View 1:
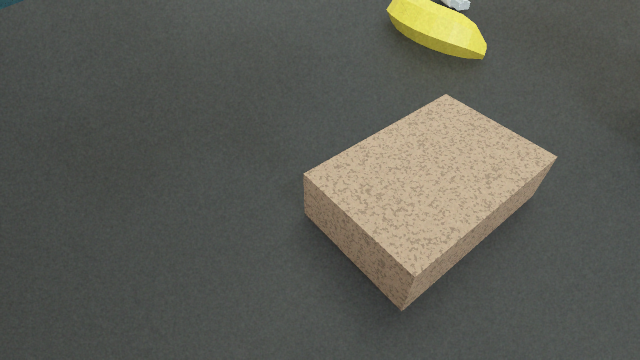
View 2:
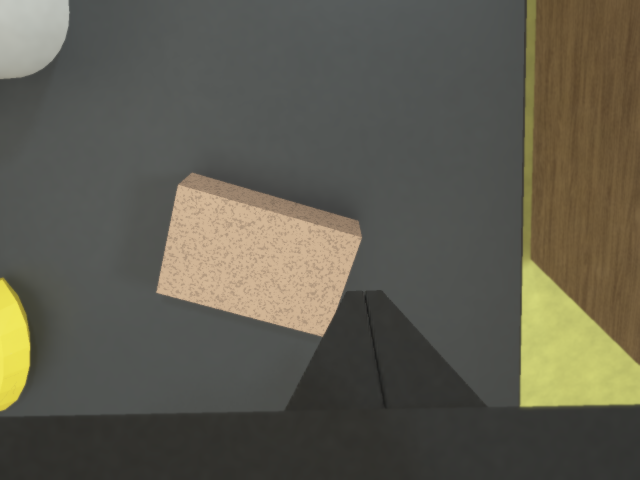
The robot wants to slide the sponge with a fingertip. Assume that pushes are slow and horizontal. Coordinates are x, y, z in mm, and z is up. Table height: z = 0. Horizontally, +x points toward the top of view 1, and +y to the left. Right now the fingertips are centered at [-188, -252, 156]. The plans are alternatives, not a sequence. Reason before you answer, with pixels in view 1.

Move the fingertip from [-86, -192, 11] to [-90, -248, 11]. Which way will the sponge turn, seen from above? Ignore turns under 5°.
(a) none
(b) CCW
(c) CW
Center of mass: [427, 185]
Path: [325, 144] to [425, 149]
Looking along the push, its line passes 31 mm left of the center of mass.
Pushing on the left turns it clockwise.
Answer: c

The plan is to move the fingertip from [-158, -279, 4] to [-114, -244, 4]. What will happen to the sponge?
Center of mass: [427, 185]
Path: [515, 260] to [422, 189]
Looking along the push, its line passes 5 mm right of the center of mass.
Pushing on the right turns it counterclockwise.
Answer: It slides, and turns counterclockwise by about 20° (seen from above).

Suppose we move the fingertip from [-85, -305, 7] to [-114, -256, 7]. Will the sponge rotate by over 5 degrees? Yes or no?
Center of mass: [427, 185]
Path: [517, 149] to [446, 185]
The line of the push goes through the center of mass.
That leaves almost no lever to turn it.
Answer: No

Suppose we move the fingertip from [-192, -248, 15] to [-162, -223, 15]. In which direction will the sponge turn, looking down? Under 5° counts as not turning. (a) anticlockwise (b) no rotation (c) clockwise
Center of mass: [427, 185]
Path: [477, 324] to [400, 254]
Looking along the push, its line passes 41 mm left of the center of mass.
Pushing on the left turns it clockwise.
Answer: c

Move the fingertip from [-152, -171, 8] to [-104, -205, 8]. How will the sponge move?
Center of mass: [427, 185]
Path: [281, 243] to [350, 171]
Looking along the push, its line passes 40 mm left of the center of mass.
Pushing on the left turns it clockwise.
Answer: It slides, and turns clockwise by about 30° (seen from above).
